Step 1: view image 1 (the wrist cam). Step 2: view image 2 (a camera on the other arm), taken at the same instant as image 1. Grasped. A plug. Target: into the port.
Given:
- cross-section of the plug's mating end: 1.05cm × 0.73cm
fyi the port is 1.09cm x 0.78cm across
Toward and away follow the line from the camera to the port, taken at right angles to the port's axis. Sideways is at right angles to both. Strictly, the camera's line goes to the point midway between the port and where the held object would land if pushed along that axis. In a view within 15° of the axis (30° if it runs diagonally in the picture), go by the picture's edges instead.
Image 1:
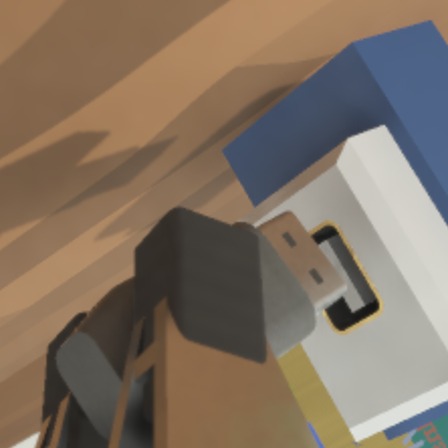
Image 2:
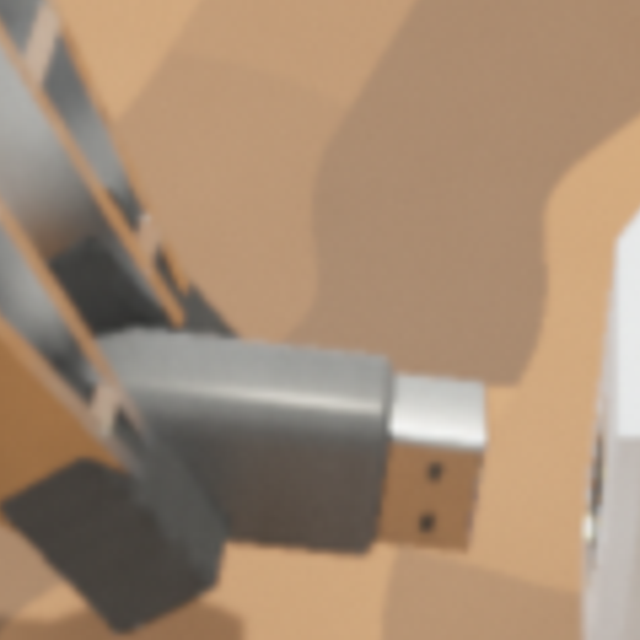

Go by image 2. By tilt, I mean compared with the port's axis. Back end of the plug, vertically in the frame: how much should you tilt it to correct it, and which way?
2°, down
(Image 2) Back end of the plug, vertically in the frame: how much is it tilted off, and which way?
2°, up
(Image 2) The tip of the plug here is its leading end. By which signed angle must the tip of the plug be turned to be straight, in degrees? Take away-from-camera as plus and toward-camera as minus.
-3°
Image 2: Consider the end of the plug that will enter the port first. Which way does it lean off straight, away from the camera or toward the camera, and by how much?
Away from the camera, 3°
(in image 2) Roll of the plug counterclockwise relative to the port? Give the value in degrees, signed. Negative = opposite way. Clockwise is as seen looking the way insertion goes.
5
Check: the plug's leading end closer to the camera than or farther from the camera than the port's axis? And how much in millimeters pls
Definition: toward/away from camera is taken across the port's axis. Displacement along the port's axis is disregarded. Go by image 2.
4.8 mm farther
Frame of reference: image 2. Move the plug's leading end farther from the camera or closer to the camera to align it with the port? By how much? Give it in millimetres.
4.8 mm closer
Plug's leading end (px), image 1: (301, 263)
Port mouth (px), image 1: (335, 278)
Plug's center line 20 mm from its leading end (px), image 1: (176, 338)
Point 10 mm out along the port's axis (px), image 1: (279, 306)
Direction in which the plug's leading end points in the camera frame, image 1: [0.68, -0.26, 0.68]
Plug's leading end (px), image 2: (477, 468)
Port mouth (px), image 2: (597, 492)
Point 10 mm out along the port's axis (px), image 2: (451, 483)
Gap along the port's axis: 8.2 mm
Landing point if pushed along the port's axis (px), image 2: (594, 476)
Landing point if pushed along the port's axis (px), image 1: (347, 242)
